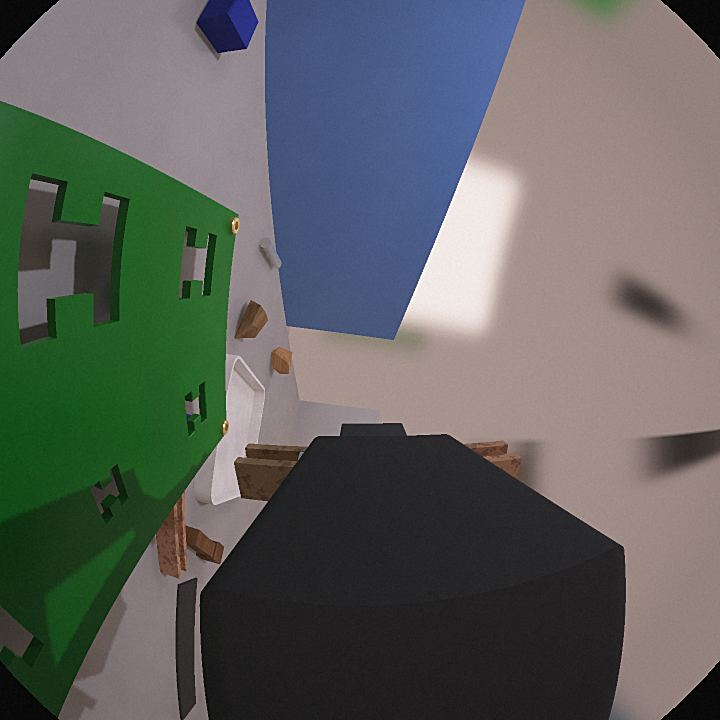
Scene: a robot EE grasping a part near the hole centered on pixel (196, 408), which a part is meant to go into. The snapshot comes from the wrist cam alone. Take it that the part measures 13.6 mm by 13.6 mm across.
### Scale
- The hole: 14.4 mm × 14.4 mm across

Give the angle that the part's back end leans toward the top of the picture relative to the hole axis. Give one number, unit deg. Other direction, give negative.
5

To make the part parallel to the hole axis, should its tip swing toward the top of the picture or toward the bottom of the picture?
Up

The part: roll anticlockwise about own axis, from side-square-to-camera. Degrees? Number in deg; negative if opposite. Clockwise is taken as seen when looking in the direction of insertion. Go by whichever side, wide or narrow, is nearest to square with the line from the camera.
33

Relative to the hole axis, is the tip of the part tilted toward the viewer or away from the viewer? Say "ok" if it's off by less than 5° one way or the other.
Away

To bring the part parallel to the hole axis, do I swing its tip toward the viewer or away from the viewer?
Toward

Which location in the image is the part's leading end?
(244, 470)

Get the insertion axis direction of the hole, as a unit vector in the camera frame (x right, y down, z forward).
[-0.99, -0.13, -0.07]

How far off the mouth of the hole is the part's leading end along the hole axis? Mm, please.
18.9 mm

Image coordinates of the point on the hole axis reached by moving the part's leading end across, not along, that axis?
(248, 418)

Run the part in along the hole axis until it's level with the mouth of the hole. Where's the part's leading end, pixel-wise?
(194, 458)

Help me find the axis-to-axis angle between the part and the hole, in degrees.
8
